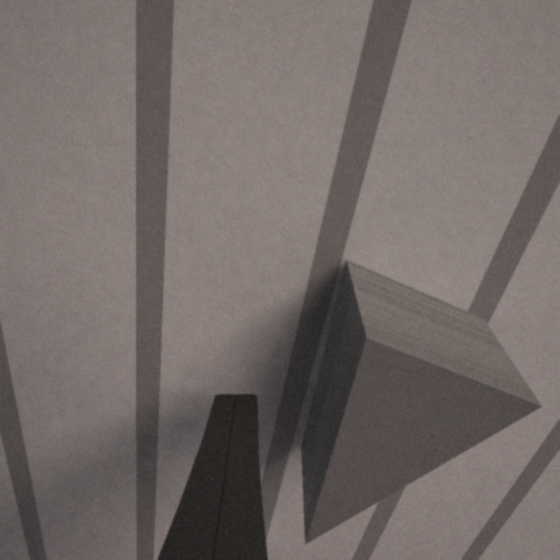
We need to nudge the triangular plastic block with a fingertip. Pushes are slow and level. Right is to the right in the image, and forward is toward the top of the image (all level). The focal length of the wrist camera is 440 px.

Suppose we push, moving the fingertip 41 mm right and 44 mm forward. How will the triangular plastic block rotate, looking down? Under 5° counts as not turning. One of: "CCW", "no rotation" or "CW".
CW
